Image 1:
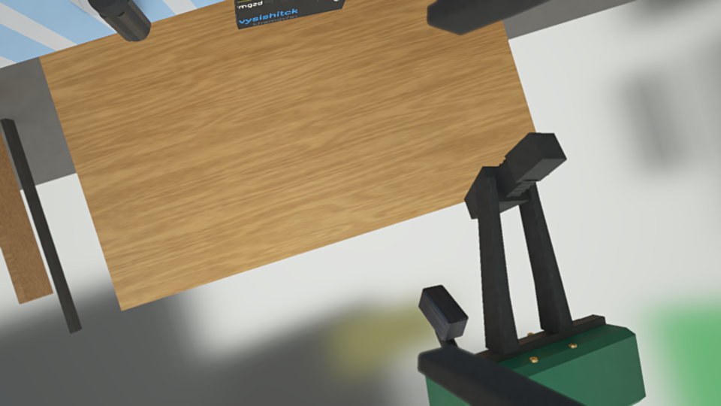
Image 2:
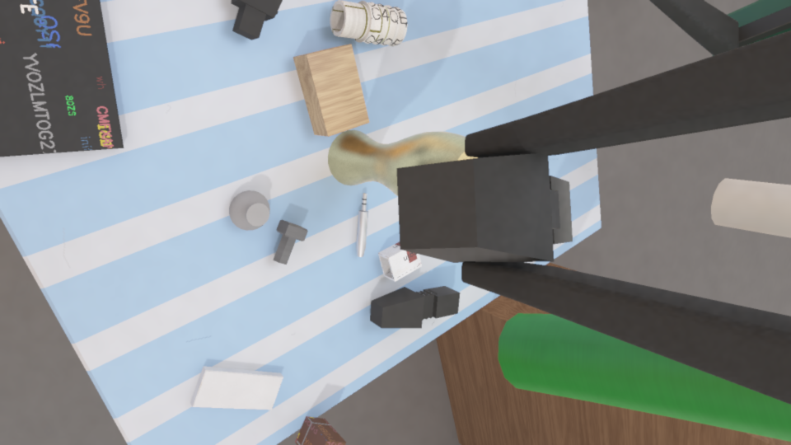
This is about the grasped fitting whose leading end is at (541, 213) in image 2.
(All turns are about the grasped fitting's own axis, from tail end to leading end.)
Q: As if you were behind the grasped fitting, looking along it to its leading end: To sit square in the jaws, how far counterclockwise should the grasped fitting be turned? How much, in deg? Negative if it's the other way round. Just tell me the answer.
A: -5

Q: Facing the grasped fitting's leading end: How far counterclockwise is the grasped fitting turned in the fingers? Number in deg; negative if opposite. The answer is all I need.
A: -5

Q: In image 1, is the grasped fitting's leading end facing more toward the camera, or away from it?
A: Toward
